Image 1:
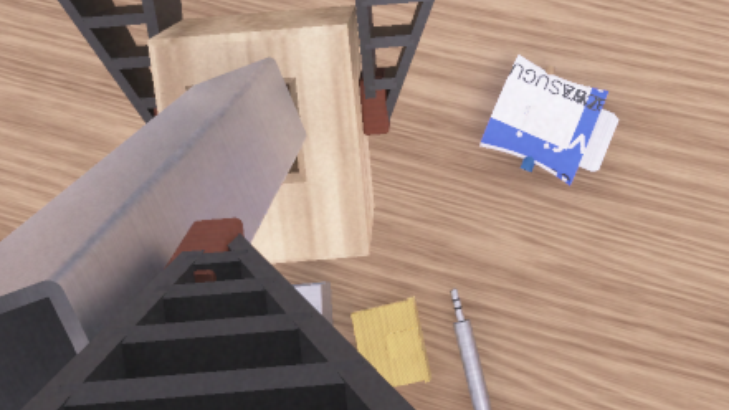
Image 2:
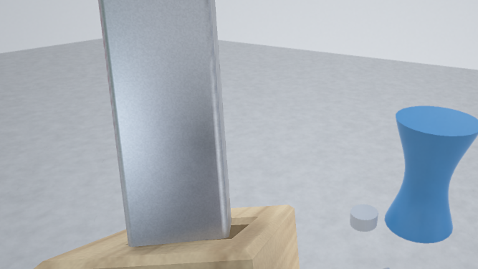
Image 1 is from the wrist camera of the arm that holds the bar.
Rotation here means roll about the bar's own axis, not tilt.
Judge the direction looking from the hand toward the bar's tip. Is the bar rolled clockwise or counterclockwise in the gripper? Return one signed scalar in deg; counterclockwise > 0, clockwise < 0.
+16
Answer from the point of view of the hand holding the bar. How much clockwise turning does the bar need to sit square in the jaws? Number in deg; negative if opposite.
+16
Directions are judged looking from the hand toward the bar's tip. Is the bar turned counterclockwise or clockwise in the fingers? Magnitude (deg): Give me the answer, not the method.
counterclockwise, 16°
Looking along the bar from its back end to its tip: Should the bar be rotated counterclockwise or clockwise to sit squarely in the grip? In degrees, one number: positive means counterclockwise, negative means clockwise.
-16
